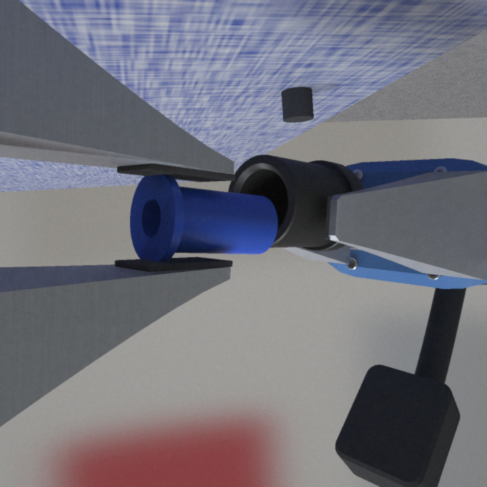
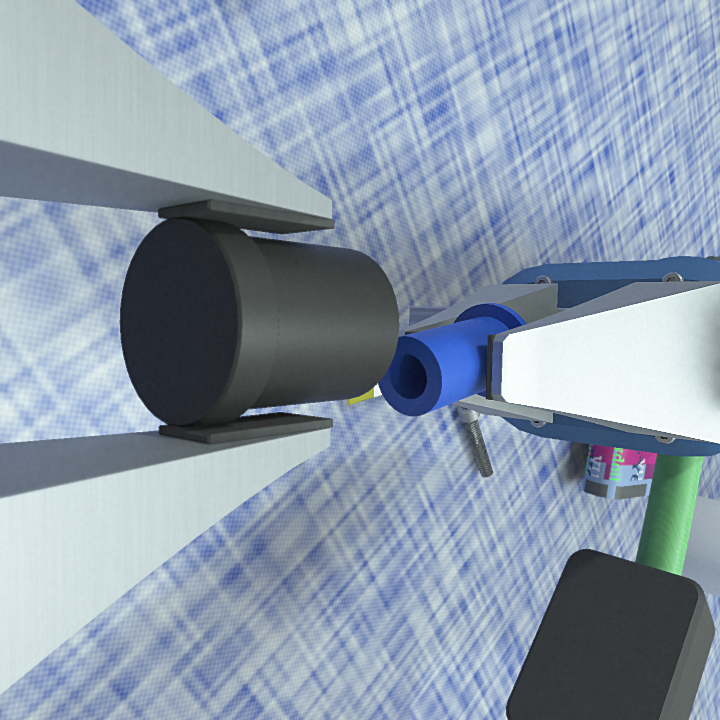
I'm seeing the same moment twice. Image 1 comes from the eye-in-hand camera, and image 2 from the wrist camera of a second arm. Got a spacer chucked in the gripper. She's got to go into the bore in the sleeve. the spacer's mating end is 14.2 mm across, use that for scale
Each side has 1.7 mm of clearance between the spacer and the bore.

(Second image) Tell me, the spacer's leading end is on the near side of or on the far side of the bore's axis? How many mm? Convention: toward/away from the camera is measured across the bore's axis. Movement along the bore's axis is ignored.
5.6 mm to the near side
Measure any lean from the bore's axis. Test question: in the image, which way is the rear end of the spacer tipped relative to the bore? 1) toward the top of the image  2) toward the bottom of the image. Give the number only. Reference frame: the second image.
1
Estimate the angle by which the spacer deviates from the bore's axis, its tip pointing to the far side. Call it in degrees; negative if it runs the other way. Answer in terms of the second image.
-1
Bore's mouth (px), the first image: (258, 201)
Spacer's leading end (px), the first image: (257, 225)
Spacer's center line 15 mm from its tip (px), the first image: (206, 221)
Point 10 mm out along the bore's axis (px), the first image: (232, 199)
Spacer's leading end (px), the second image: (407, 376)
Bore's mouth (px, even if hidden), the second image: (342, 324)
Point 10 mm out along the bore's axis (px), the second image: (380, 324)
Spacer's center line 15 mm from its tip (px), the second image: (455, 361)
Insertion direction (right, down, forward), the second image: [-0.67, 0.03, -0.74]
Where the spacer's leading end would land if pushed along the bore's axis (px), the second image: (369, 379)
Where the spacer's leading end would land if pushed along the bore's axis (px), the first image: (283, 225)
